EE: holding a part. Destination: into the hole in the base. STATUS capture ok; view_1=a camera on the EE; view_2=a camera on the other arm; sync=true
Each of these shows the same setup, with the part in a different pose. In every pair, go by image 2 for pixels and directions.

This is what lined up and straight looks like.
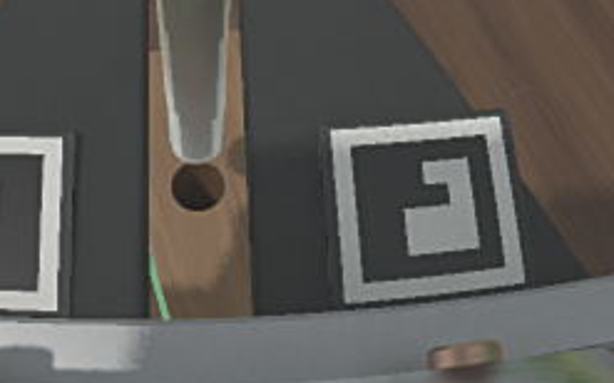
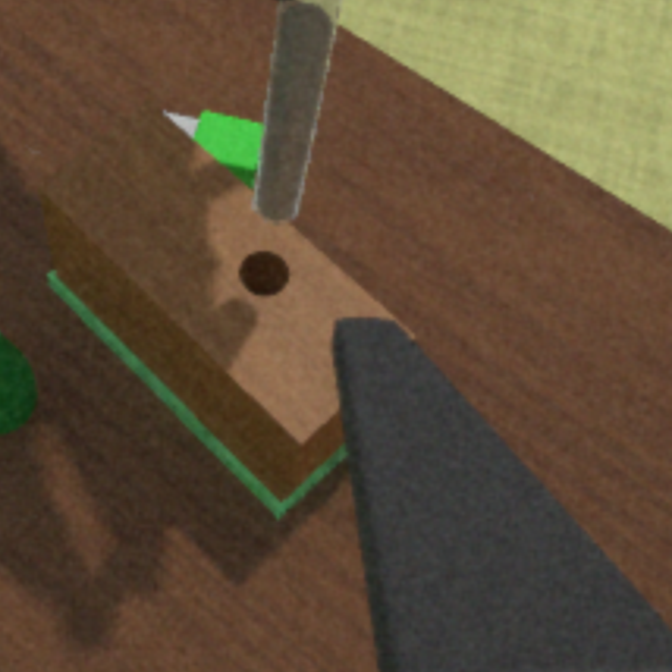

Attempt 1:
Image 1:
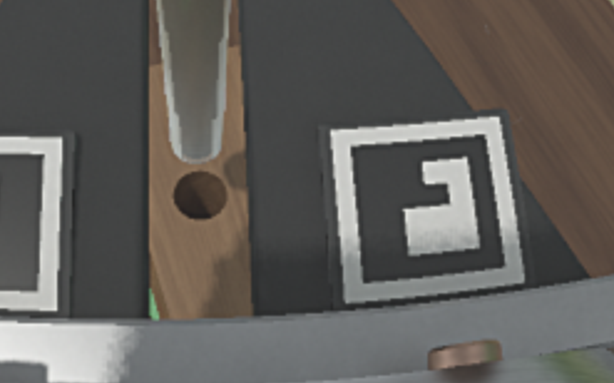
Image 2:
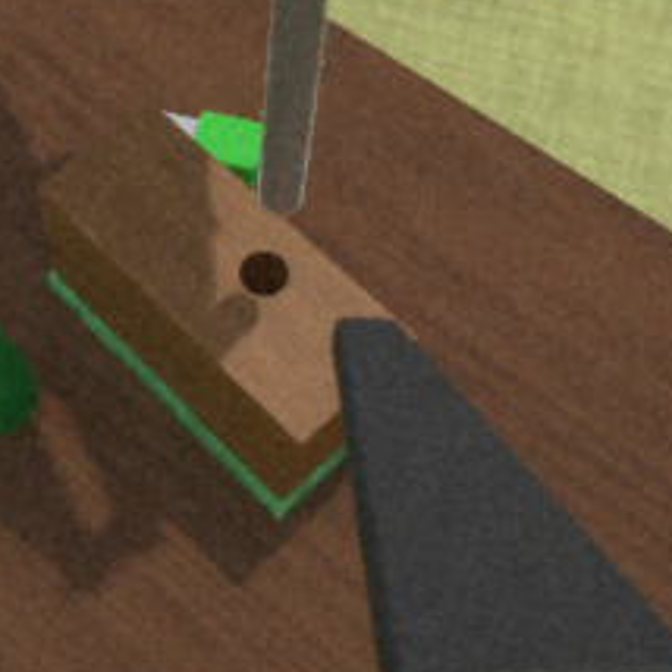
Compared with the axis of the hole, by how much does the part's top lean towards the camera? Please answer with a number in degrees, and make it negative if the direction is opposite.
-5
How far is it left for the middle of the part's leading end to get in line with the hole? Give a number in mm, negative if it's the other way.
0
